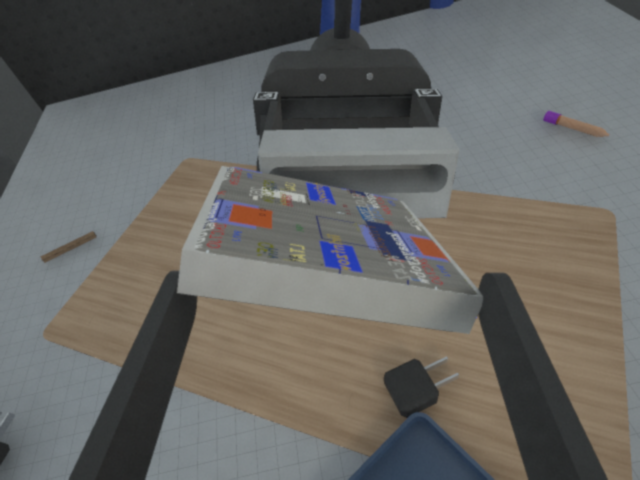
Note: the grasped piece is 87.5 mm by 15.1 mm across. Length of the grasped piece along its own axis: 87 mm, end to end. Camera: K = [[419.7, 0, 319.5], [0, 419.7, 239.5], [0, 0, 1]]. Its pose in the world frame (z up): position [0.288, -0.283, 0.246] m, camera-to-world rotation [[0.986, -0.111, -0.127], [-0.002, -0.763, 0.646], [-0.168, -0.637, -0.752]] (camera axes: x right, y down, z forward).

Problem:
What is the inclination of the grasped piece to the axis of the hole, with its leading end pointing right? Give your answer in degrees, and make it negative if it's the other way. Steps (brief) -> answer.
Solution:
Leading end at [314, 197]
50 mm back along its center line: [325, 241]
If it were straight, that would be at [312, 267]
The difference has a component of 15.6 px right
At about 2.71 px/mm, that's 15.6 / 2.71 = 5.8 mm
Its back end leans asin(5.8 / 50) = 7° that way, so its leading end points left
Final answer: -7

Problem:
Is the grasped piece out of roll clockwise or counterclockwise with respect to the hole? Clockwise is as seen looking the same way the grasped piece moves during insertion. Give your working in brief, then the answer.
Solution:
Across its leading end, its midline runs from [221, 180] to [400, 214]
Matched to the hole, that would run from [221, 203] to [404, 192]
So it's rolled about 15° clockwise
Final answer: Clockwise

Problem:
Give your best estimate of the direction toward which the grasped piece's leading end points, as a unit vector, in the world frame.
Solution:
[-0.16, 0.90, -0.41]

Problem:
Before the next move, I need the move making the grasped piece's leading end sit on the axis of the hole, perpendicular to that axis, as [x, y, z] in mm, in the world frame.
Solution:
[21.3, 0.3, -1.7]

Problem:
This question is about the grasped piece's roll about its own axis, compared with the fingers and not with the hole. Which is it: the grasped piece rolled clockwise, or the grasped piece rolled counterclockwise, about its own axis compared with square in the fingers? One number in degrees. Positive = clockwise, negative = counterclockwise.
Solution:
14

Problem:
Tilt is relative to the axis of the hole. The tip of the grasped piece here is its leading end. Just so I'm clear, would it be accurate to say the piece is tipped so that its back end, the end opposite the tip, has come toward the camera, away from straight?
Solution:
Yes

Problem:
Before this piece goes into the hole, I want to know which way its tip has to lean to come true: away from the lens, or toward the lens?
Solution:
Toward the lens

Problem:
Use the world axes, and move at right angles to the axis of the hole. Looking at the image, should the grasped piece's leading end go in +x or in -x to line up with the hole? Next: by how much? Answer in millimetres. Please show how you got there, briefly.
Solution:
Move right ≈ 21.4 mm, along [1.00, 0.01, -0.10]
Move away from the camera ≈ -0.4 mm, along [-0.09, -0.22, -0.97]
x: 21.4 × 1.0 + -0.4 × -0.09 = 21.4 mm
Final answer: 21.4 mm +x

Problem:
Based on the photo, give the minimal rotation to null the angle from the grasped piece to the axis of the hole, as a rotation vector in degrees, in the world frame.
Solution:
[12, -1, -8]

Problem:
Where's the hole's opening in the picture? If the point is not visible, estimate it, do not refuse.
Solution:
[357, 179]

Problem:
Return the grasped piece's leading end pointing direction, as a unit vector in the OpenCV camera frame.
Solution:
[-0.10, -0.41, 0.91]

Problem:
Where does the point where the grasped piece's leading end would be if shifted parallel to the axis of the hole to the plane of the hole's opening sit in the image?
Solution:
[314, 183]
